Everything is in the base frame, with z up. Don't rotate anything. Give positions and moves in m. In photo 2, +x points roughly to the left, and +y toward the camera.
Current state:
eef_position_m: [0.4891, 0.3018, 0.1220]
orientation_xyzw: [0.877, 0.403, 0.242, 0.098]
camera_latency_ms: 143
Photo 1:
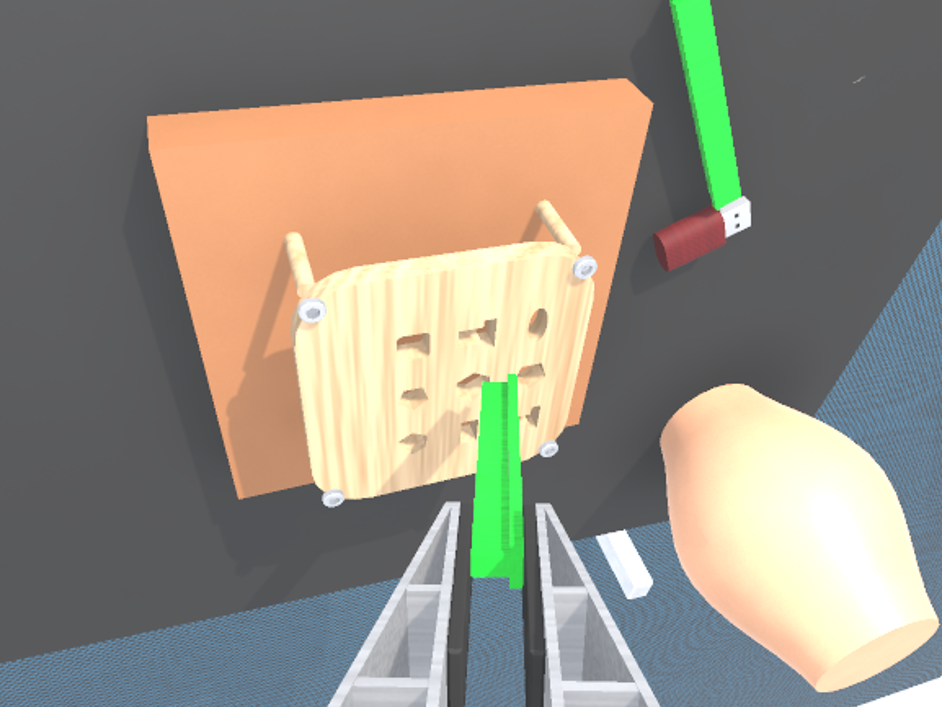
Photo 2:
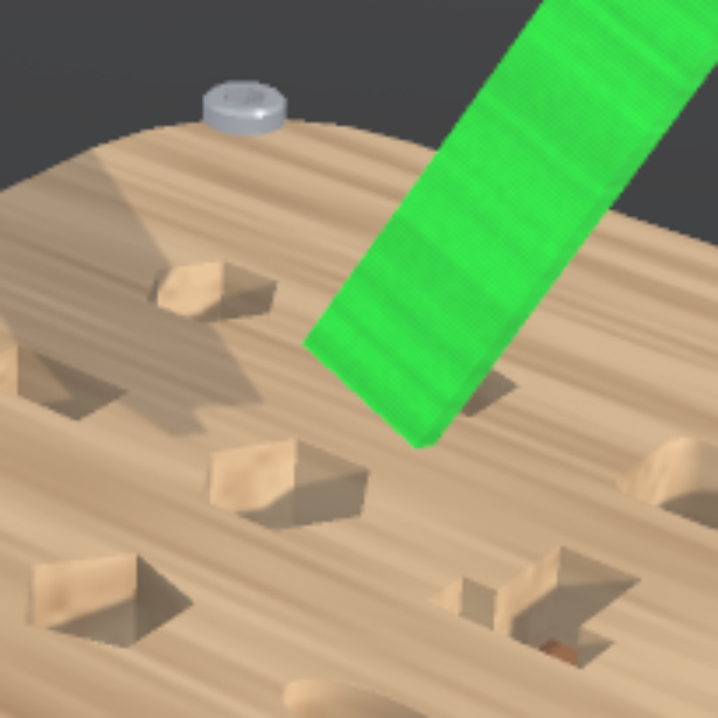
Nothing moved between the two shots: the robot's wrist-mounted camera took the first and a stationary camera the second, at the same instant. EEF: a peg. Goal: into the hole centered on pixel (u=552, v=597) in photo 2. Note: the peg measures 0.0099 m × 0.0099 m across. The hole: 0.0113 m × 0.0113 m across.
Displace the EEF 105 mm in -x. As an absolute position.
[0.3841, 0.3018, 0.1220]
